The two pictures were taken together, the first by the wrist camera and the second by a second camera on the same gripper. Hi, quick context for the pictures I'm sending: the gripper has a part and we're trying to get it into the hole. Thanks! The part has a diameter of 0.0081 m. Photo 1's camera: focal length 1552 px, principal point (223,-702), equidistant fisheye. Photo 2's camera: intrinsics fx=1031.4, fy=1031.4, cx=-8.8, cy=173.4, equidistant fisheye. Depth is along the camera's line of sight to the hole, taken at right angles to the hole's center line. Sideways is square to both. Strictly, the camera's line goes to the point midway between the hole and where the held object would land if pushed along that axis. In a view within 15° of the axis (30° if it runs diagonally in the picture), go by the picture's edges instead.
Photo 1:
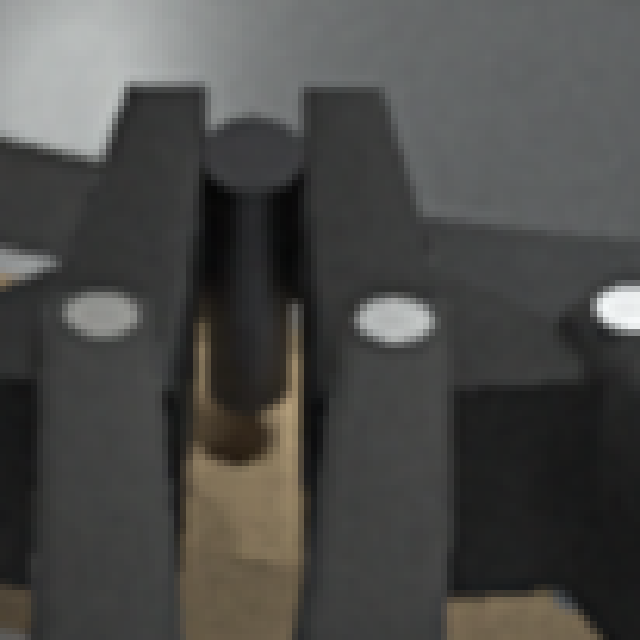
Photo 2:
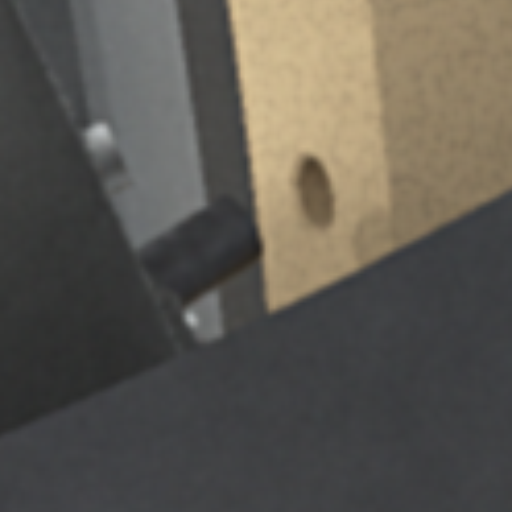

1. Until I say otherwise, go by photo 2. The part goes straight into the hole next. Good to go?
No. Swing the part's back end 18° toward the top of the picture, pivoting on its tip. Shift the part 2 mm toward the top of the picture. Then guide it straight in.
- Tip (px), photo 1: (248,380)
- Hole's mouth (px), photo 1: (232,428)
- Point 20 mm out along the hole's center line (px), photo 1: (303,317)
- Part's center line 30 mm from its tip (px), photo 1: (252,192)
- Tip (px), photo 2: (240,227)
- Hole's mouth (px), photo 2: (311,194)
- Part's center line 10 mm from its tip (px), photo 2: (166,275)
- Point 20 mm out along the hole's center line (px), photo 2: (148,231)
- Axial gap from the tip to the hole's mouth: 10 mm
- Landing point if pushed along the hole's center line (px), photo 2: (316,210)
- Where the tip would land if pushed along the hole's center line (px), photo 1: (215,430)
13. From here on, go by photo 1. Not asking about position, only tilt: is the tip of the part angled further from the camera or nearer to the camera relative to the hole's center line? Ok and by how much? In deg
Further, 11°
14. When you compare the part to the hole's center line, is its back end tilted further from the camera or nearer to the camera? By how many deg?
Nearer, 11°
